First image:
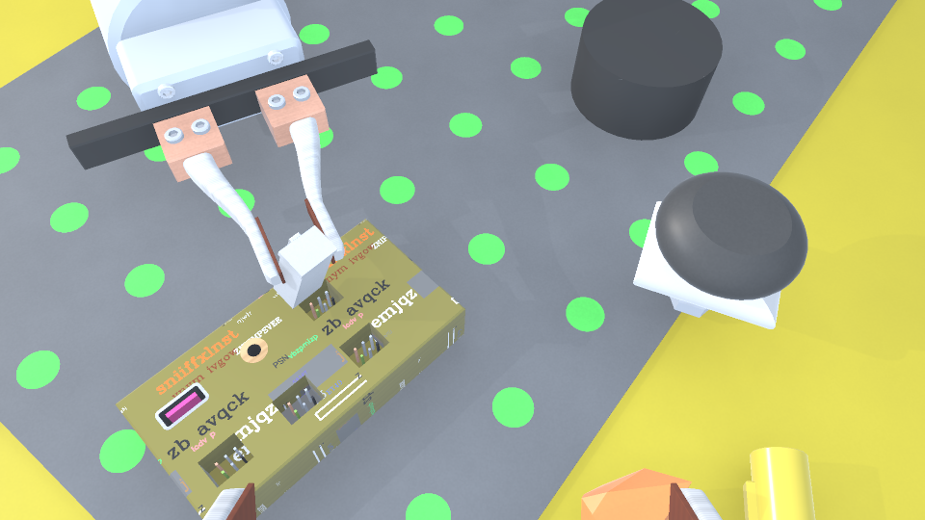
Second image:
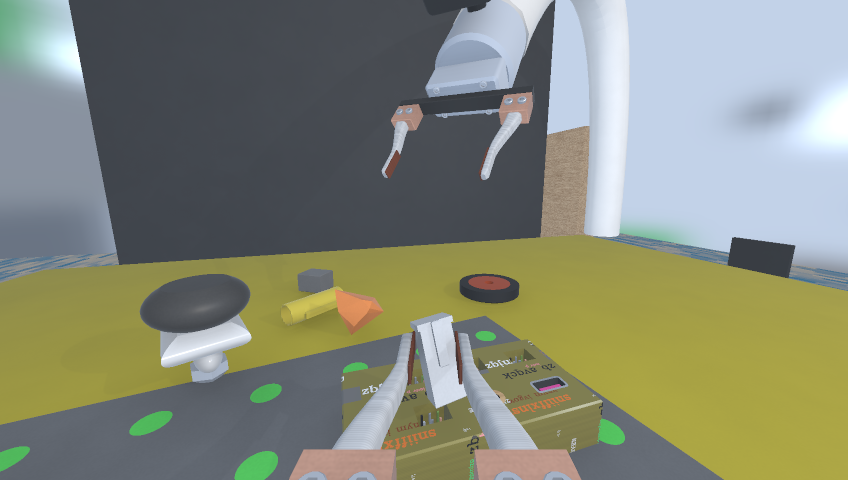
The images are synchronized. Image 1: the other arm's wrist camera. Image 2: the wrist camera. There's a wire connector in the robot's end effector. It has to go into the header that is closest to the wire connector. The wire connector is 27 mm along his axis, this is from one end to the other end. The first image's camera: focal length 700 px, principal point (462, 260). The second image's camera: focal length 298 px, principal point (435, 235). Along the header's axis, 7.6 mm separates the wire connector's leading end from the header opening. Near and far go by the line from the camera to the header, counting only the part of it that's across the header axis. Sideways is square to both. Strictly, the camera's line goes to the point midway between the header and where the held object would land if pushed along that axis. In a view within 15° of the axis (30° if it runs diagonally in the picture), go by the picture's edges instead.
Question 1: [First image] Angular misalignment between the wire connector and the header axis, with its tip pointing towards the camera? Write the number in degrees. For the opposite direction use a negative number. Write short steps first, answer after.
Tip at (297, 287)
20 mm back along its center line: (305, 260)
If it were straight, that would be at (284, 251)
The difference has a component of 12.9 px towards the camera
At about 3.06 px/mm, that's 12.9 / 3.06 = 4.2 mm
Its top leans asin(4.2 / 20) = 12° that way, so its tip points away from the camera
So: -12
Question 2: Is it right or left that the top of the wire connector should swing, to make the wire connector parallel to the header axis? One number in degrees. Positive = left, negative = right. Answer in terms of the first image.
+13
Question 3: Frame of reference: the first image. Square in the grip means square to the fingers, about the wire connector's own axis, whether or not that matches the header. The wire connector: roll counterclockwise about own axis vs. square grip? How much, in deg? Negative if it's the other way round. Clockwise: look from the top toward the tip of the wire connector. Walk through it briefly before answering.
Across its tip, its midline runs from (287, 277) to (307, 298)
Square in the fingers, that would run from (292, 275) to (302, 300)
So it's rolled about 20° counterclockwise
So: +20
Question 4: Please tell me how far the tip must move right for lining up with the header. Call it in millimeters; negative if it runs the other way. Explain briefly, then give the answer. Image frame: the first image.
Tip at (297, 287), header at (319, 299)
Gap along the axis ≈ 7.6 mm
Pushed straight in, it lands at (301, 299)
Its miss has a component of 17.1 px left
Scale that way ≈ 3.35 px/mm
Offset = 17.1 / 3.35 = 5.1 mm
So: +5.1
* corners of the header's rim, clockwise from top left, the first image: (295, 301), (325, 278), (344, 297), (313, 321)
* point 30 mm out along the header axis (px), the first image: (303, 246)
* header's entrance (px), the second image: (432, 412)
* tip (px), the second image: (447, 397)
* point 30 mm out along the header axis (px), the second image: (432, 332)
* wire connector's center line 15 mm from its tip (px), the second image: (437, 353)
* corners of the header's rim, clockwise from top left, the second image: (412, 407), (443, 399), (452, 418), (419, 426)
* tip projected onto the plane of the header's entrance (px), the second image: (446, 417)
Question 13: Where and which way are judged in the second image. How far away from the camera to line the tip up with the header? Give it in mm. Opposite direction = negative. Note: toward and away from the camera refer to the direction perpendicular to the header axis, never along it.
+2.2
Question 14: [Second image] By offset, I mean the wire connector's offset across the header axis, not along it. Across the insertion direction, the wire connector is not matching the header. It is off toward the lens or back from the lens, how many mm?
Toward the lens, 2.2 mm.
